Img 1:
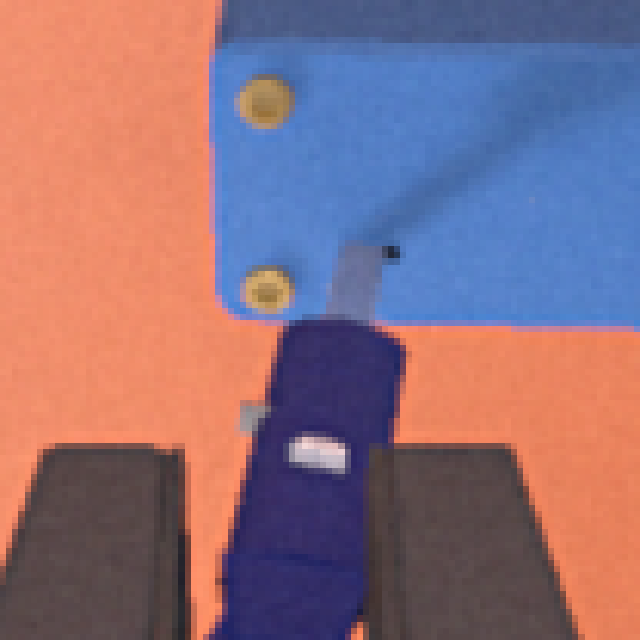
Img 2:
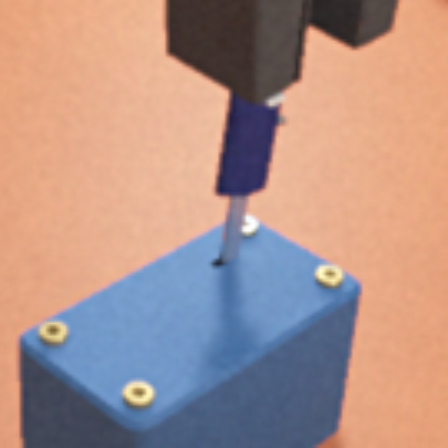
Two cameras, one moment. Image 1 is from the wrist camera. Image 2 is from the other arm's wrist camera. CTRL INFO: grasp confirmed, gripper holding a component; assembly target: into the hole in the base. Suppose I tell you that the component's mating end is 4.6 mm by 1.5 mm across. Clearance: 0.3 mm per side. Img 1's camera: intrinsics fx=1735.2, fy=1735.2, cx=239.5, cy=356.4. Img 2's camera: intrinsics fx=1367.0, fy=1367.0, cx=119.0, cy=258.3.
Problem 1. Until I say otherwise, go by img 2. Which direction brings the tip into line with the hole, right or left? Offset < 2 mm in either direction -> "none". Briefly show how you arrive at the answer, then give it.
Tip at (228, 258), hole at (221, 261)
Gap along the axis ≈ 0.4 mm
Pushed straight in, it lands at (228, 259)
Its miss has a component of 6.9 px right
Scale that way ≈ 5.3 px/mm
Offset = 6.9 / 5.3 = 1.3 mm
Answer: none
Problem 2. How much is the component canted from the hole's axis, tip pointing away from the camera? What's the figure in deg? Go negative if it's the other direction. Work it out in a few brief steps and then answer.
If it were straight, the component would be seen about 54° from end-on
It's seen about 58° from end-on
Its rear end leans 58 - 54 = 4° away from the camera, so its tip points toward the camera
Answer: -4
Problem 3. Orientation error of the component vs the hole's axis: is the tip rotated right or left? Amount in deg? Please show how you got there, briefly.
Tip at (228, 258)
20 mm back along its center line: (244, 165)
If it were straight, that would be at (236, 169)
The difference has a component of 7.9 px right
At about 5.55 px/mm, that's 7.9 / 5.55 = 1.4 mm
Its rear end leans asin(1.4 / 20) = 4° that way, so its tip points left
Answer: left, 4 deg
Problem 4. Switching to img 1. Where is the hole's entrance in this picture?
(375, 253)
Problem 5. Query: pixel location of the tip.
(362, 250)
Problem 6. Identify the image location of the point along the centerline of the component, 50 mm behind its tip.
(287, 618)
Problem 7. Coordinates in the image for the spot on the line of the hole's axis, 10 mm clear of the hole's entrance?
(374, 314)
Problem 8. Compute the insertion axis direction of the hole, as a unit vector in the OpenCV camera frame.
[0.07, -0.62, 0.78]
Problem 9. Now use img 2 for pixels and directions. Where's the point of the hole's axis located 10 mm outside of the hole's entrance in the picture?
(225, 217)
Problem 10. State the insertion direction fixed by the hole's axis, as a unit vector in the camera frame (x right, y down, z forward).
[-0.02, 0.80, 0.60]
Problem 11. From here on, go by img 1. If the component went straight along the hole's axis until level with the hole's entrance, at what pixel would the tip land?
(362, 248)
